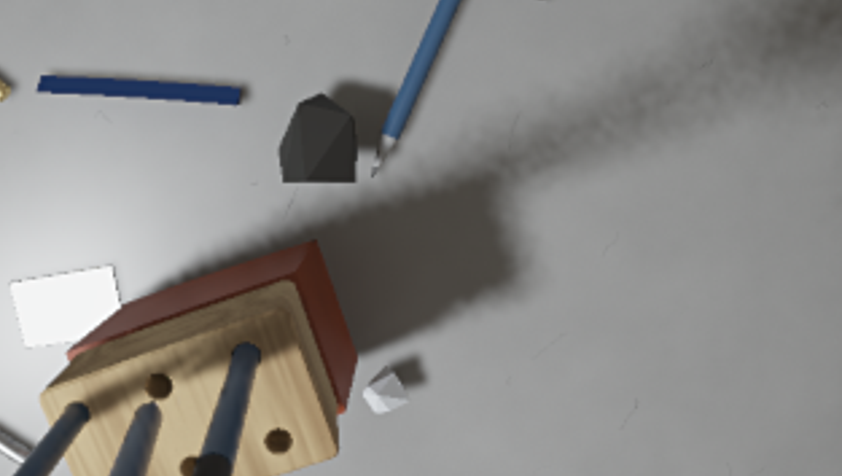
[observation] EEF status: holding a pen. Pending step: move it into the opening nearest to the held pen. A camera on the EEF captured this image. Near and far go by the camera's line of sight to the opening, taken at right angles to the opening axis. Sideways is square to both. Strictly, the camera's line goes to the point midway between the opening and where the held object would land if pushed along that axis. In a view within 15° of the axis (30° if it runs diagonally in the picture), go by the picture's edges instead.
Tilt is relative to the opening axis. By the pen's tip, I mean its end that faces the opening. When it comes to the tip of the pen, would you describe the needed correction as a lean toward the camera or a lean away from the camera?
Toward
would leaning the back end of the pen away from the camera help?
yes
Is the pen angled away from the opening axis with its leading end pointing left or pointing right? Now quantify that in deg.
2.3 deg left
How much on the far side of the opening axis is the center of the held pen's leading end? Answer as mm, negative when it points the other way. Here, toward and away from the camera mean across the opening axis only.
1.3
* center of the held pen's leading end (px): [154, 401]
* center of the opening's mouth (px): [159, 386]
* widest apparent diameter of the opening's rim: 28 px
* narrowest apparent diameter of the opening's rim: 26 px
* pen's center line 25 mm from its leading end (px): [146, 424]
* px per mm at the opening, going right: 3.3
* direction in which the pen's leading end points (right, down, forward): [-0.13, -0.20, 0.97]
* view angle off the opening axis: 21.0 deg
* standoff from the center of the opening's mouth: 8.5 mm
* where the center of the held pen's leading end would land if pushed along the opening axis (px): [159, 391]
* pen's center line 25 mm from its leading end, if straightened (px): [137, 432]
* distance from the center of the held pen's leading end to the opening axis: 1.5 mm
